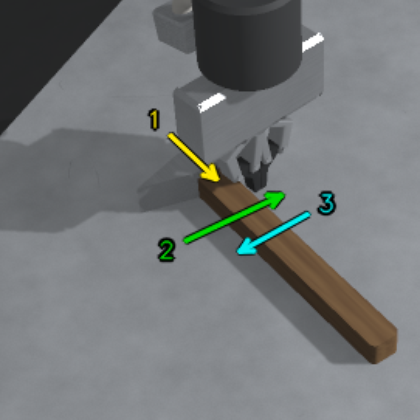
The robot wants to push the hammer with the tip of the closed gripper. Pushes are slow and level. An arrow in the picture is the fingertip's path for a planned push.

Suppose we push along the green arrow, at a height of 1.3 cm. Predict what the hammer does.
It slides, and turns counterclockwise by about 40° (seen from above).
